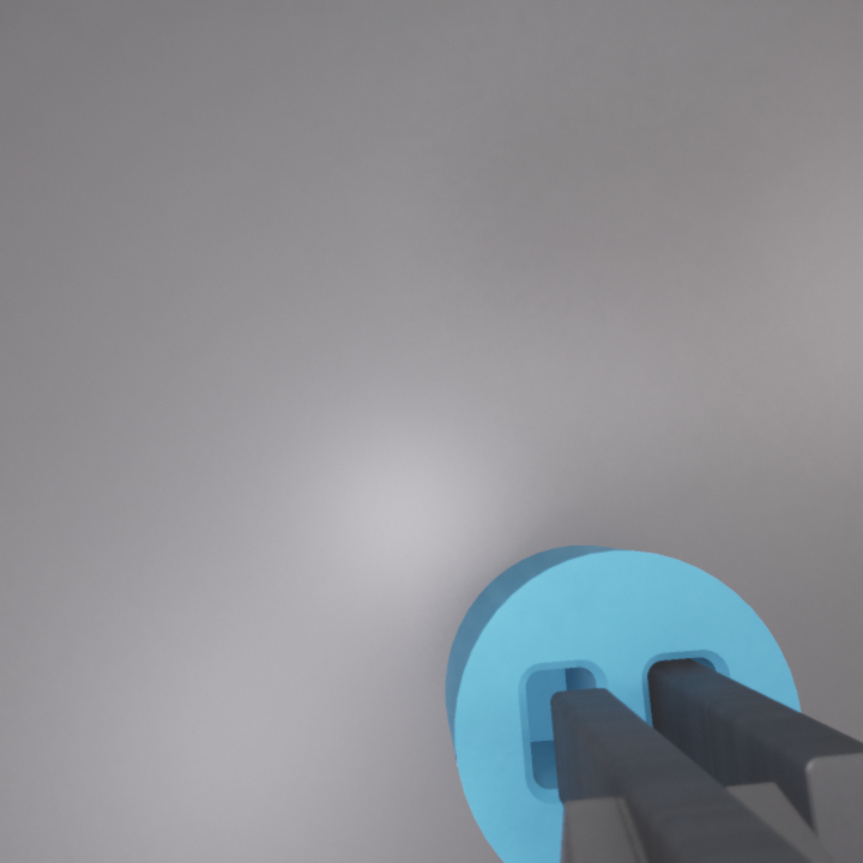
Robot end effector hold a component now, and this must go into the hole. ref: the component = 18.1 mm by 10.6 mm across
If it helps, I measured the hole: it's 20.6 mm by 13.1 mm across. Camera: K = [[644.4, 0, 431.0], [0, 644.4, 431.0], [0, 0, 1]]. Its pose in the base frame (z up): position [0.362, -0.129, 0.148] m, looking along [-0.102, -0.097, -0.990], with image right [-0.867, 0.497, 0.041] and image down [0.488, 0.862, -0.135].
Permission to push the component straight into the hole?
Yes. It's lined up and straight, so slide it straight in.

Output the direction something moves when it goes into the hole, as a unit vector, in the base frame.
[0.00, 0.00, -1.00]

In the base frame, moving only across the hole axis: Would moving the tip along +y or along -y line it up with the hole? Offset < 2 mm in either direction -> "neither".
neither

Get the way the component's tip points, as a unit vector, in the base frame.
[0.00, 0.00, -1.00]
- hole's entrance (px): (567, 730)
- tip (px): (585, 745)
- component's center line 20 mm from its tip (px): (626, 796)
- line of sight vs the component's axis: 23°
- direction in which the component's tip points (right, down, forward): [-0.04, 0.14, 0.99]

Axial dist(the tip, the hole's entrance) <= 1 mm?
no
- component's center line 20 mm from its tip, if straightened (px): (626, 796)
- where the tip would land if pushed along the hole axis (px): (571, 728)
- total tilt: 0°
